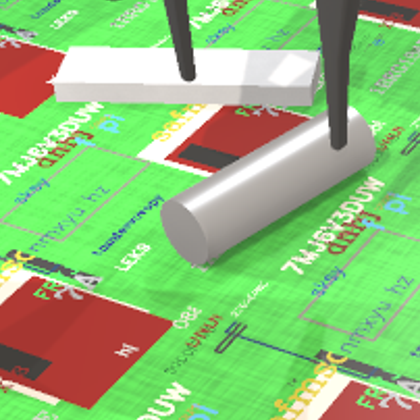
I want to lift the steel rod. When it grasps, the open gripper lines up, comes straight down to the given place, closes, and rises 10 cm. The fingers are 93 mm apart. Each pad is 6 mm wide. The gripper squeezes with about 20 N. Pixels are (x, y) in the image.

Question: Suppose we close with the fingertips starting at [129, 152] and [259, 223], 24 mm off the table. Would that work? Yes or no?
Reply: No
